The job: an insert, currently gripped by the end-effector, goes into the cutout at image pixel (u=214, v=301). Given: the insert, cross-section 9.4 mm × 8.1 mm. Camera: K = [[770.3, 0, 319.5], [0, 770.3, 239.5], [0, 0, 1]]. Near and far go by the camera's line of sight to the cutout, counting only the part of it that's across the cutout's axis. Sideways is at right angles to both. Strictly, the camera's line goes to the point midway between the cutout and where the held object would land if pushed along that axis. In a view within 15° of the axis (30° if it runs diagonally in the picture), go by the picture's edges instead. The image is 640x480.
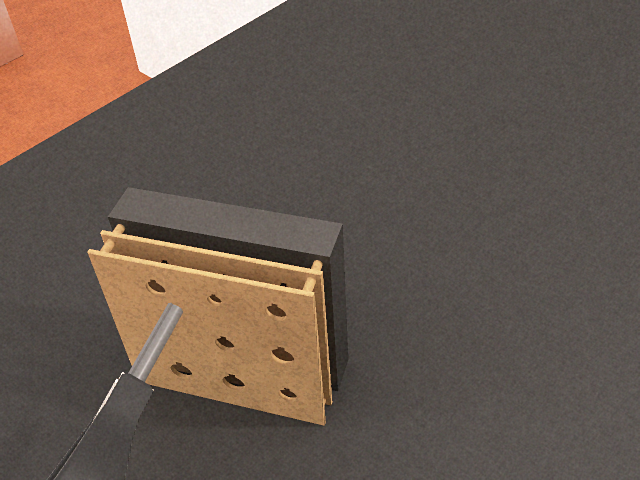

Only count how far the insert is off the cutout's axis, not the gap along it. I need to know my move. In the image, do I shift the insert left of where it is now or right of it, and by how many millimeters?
Right of it, 15.9 mm

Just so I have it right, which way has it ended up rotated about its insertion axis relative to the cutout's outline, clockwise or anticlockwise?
Anticlockwise

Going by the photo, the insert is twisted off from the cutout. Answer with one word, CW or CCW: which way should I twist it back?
CW

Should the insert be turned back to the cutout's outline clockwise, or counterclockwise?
clockwise

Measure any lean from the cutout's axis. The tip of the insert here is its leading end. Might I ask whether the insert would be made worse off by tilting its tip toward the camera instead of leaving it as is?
Yes

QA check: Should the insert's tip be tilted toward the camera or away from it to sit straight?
The tip should be tilted 2° away from the camera.
